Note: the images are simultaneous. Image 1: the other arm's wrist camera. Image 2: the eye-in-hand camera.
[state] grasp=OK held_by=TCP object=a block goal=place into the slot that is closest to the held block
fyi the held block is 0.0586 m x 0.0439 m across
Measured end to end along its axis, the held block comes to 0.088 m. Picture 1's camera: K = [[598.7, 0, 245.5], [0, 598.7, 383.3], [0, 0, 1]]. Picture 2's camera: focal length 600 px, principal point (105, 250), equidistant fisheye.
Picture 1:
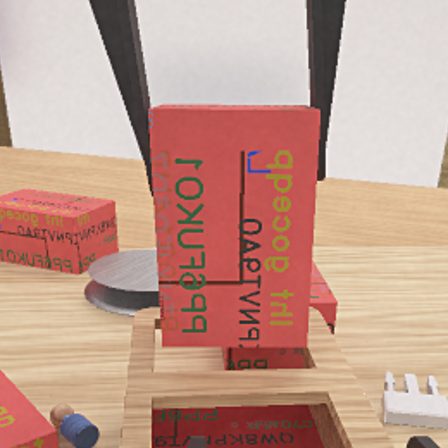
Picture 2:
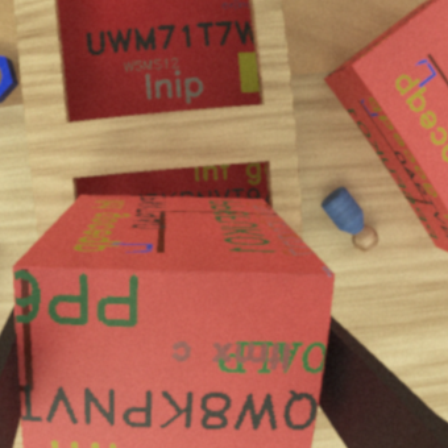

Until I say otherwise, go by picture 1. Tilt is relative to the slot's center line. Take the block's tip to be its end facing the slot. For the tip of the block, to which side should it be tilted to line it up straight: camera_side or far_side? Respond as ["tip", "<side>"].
["tip", "far_side"]

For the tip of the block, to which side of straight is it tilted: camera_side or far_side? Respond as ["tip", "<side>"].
["tip", "camera_side"]

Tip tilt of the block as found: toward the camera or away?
As found, the tip is tilted 4° toward the camera.

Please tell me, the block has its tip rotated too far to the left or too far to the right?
Too far to the right.

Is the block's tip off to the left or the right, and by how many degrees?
The right, 2°

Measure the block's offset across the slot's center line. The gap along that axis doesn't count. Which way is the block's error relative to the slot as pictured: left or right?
Right

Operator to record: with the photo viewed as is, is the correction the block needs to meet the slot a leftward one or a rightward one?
Leftward

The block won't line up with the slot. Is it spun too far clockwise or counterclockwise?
It's spun 6° too far clockwise.

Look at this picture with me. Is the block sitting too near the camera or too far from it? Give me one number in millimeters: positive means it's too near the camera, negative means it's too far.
-5.4 mm
